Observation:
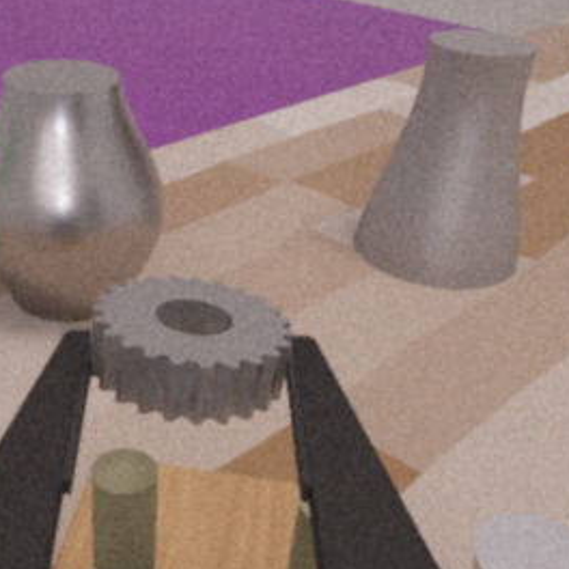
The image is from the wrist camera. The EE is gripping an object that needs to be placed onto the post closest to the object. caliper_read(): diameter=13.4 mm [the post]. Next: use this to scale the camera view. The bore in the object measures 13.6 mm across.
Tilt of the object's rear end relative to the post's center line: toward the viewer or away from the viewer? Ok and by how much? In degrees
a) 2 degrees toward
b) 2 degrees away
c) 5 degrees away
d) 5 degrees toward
c

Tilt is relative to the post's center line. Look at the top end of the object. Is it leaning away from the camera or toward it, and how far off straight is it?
Away from the camera, 5 degrees

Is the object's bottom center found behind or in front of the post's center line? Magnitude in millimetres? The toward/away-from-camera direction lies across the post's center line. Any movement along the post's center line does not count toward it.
In front, 2 mm

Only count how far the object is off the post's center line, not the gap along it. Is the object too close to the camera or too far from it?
Too close

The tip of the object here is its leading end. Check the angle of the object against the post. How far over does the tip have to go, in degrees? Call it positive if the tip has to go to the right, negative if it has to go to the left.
+5°

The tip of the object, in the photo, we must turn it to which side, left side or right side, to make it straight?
right
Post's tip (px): (124, 470)
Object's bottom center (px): (186, 370)
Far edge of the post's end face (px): (126, 448)
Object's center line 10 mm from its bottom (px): (193, 320)
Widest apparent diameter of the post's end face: 68 px
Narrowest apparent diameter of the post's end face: 45 px
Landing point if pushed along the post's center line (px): (179, 479)
